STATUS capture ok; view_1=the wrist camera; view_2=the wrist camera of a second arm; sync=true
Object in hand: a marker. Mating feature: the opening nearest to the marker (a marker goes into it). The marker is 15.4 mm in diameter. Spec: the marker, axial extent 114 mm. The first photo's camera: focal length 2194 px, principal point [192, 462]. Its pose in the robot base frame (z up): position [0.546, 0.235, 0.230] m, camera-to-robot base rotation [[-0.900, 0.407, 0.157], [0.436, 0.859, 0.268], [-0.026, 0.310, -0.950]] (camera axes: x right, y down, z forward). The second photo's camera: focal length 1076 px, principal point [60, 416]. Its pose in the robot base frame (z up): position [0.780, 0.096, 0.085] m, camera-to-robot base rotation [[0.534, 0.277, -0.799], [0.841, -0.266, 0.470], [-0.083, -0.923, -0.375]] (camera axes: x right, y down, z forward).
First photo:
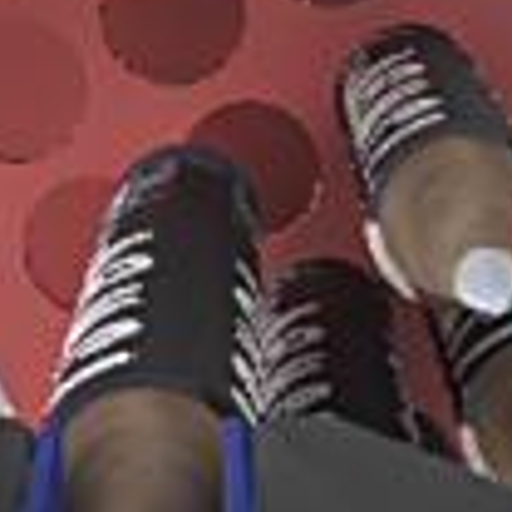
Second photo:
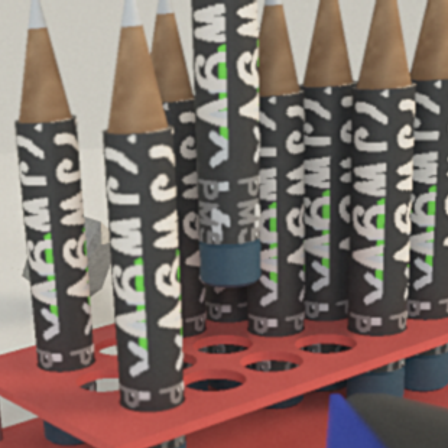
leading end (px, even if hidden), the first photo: [184, 217]
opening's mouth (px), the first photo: [248, 173]
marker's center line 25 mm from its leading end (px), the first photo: [176, 273]
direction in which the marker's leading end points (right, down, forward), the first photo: [0.03, -0.31, 0.95]
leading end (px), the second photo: [230, 280]
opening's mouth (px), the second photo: [222, 344]
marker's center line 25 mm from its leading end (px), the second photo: [228, 183]
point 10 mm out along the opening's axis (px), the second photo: [221, 309]
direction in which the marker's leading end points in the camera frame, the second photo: [0.08, 0.92, 0.38]
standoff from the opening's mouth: 19.5 mm
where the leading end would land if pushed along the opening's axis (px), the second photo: [232, 351]
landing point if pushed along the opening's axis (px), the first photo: [189, 180]
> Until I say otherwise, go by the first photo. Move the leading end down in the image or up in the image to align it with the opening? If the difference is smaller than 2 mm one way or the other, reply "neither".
neither
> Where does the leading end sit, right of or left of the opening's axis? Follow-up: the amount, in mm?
6.6 mm left
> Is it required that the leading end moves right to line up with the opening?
yes
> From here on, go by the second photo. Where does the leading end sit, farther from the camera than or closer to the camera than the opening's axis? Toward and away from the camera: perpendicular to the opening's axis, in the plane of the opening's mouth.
closer
